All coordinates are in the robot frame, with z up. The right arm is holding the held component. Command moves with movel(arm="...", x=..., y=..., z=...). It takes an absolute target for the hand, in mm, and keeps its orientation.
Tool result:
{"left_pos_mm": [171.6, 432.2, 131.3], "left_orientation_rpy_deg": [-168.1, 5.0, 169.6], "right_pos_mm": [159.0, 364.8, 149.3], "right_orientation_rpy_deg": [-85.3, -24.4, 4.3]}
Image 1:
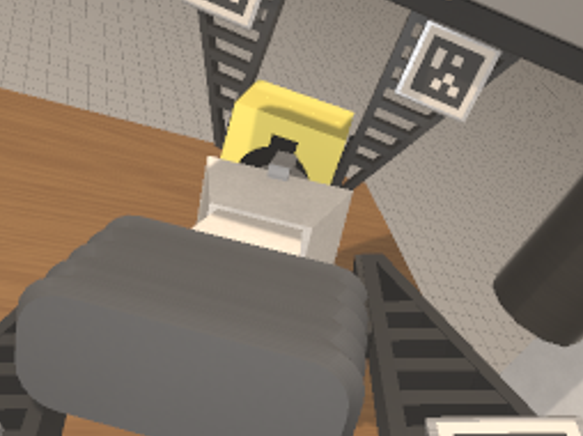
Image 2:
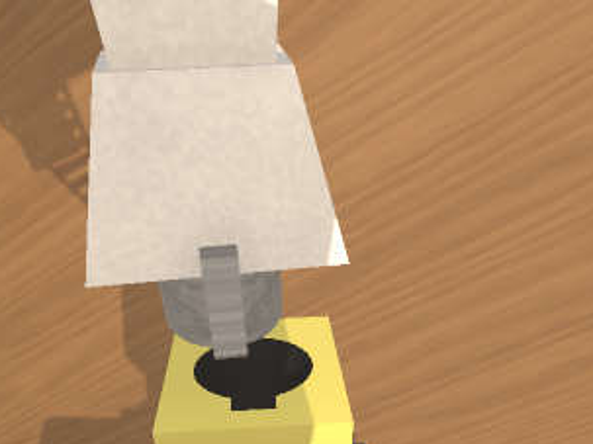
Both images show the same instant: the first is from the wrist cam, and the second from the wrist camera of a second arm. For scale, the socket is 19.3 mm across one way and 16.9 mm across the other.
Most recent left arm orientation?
[-168.1, 5.0, 169.6]
